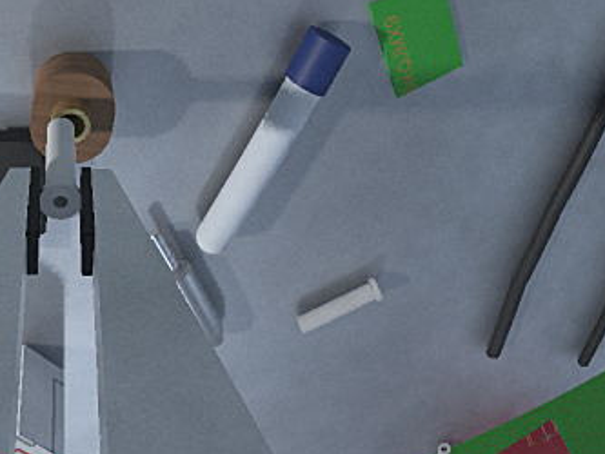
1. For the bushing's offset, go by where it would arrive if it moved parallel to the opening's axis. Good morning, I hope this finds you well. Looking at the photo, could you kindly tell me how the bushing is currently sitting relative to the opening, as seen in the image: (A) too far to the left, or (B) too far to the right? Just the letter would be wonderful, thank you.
A
